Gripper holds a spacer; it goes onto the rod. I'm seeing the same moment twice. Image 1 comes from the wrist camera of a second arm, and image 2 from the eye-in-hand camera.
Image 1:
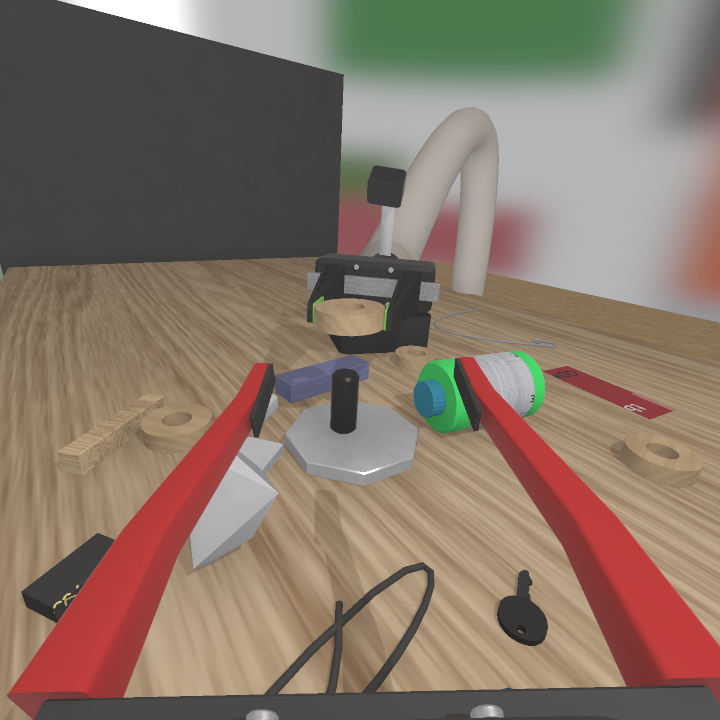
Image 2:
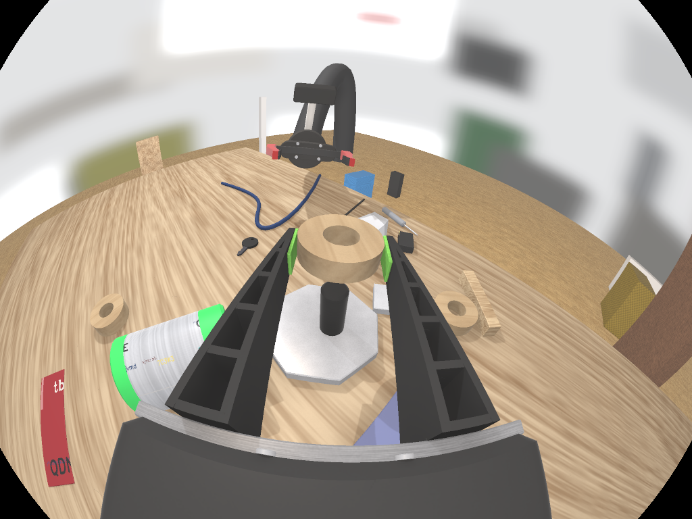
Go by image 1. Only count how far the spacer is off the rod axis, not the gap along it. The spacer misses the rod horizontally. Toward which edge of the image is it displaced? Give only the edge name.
right
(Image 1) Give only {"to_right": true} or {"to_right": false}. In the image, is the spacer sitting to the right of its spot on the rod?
{"to_right": true}
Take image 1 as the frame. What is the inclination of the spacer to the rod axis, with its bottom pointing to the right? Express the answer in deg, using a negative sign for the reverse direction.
2
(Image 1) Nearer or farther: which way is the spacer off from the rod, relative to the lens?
Farther
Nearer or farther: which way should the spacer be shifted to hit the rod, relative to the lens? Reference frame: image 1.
Nearer
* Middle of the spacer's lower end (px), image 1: (349, 325)
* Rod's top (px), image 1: (345, 373)
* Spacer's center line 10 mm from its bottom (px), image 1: (349, 312)
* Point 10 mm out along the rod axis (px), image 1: (346, 360)
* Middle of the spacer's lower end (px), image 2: (338, 254)
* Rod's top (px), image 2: (335, 288)
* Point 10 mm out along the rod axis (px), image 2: (336, 278)
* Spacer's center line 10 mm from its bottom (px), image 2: (340, 241)
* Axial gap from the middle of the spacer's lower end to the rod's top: 35.4 mm
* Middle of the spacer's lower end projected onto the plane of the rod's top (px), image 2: (334, 294)
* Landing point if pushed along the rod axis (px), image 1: (347, 369)
